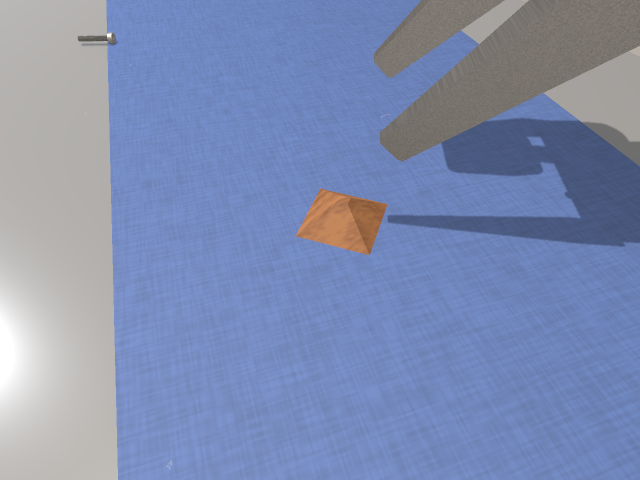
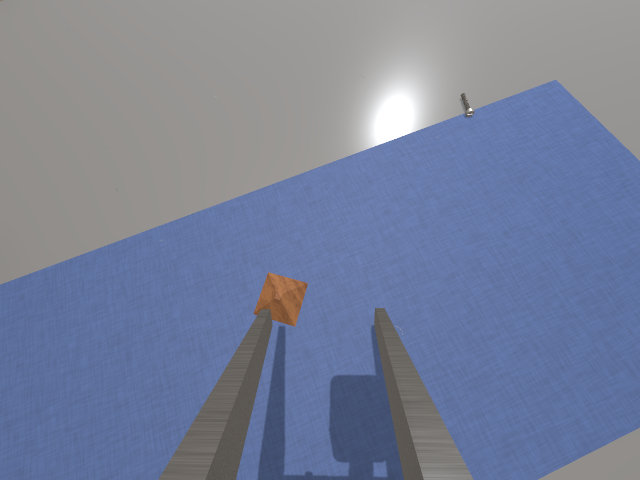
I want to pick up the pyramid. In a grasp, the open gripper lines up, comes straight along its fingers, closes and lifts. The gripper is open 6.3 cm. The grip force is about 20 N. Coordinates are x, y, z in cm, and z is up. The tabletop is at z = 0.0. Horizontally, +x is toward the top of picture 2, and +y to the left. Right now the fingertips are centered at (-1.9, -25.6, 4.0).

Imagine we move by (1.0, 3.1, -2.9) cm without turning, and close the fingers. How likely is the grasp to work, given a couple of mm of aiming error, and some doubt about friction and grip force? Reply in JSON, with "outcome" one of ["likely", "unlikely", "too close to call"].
{"outcome": "unlikely"}

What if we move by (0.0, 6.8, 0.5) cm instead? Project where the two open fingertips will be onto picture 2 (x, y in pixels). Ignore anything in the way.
(160, 316) and (261, 315)

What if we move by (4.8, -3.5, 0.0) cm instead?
(327, 242) and (423, 239)

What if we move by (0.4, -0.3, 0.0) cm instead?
(275, 310) and (378, 309)

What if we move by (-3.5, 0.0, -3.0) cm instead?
(278, 372) and (371, 372)

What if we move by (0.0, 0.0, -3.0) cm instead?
(281, 319) and (368, 318)

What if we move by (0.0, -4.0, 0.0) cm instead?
(335, 316) and (441, 315)

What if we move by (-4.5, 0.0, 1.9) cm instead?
(256, 409) and (387, 410)
